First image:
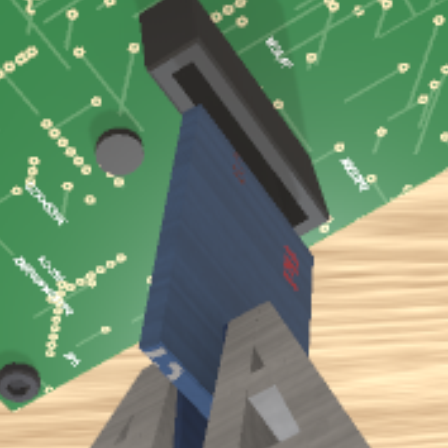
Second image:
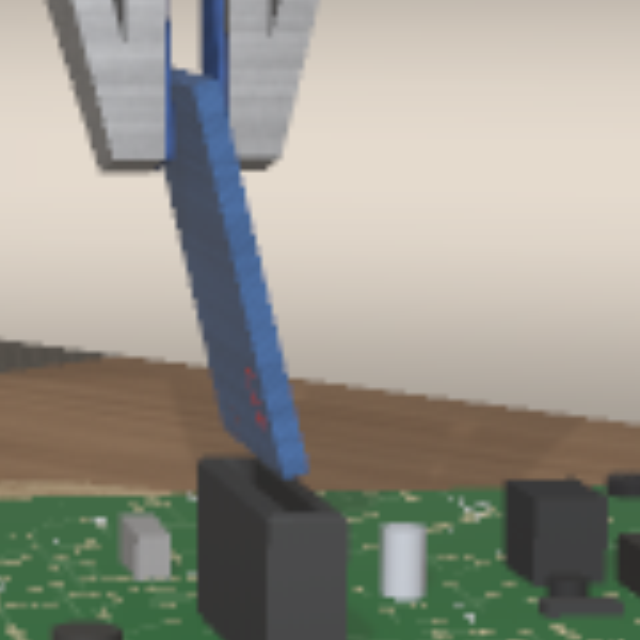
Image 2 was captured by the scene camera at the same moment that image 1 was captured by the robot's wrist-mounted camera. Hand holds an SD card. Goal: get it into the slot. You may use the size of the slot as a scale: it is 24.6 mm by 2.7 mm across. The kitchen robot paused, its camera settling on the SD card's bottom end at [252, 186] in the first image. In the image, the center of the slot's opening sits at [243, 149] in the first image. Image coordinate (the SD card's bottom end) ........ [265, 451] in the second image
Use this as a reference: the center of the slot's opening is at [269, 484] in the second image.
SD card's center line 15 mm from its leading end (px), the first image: [240, 287]
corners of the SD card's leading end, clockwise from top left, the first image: [183, 110], [200, 102], [313, 254], [297, 260]
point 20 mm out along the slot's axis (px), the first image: [271, 262]
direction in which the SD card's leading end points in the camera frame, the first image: [0.07, -0.70, 0.71]
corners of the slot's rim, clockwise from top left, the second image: [223, 459], [253, 459], [319, 511], [286, 511]
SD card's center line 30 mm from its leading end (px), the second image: [183, 97]
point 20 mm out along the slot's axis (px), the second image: [273, 245]
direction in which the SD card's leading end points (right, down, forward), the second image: [0.24, 0.96, 0.15]
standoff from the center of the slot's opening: 3.2 mm
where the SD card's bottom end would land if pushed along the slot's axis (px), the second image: [264, 489]
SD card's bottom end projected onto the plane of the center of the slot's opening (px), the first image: [248, 170]

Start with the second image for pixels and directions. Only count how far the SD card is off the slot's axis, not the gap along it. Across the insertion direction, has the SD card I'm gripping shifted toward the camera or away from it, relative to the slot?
It has shifted toward the camera.

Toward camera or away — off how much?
2.7 mm toward the camera.

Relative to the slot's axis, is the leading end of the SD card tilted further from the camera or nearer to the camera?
further

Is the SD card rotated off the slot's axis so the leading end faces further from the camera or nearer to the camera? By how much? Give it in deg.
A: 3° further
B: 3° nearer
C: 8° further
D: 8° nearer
A

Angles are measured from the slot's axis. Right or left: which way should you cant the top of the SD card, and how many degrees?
Right, 13 degrees

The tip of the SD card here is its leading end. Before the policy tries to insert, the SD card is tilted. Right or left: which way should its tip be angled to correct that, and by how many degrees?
Left, 13 degrees
